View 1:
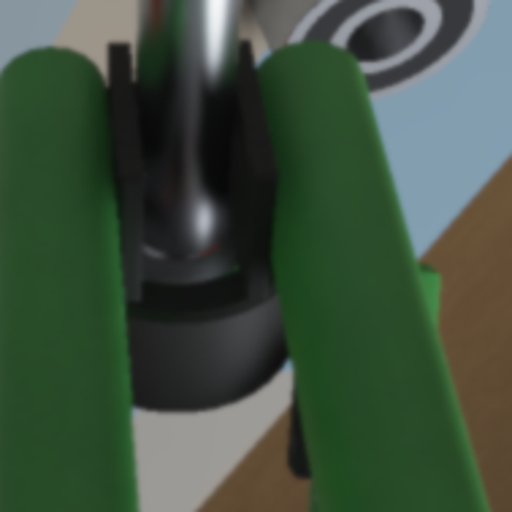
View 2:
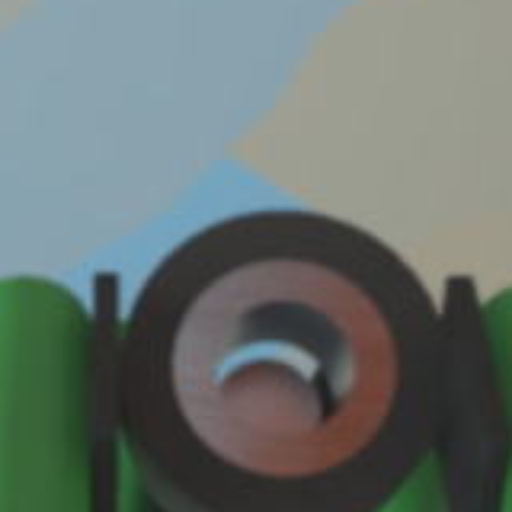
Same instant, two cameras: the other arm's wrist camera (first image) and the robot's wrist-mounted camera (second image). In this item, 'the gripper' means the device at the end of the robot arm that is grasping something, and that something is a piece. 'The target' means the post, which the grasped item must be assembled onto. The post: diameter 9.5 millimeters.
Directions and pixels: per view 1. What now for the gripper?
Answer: It's lined up and straight, so slide it straight on.
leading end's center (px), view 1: [175, 220]
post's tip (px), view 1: [178, 222]
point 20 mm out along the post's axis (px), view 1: [172, 352]
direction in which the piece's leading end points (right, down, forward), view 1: [-0.07, -0.73, -0.68]
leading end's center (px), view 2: [270, 404]
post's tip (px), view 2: [265, 410]
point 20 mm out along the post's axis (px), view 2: [285, 359]
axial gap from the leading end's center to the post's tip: 0.2 mm
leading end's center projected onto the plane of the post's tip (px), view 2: [269, 404]
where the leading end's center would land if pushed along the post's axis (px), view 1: [175, 218]
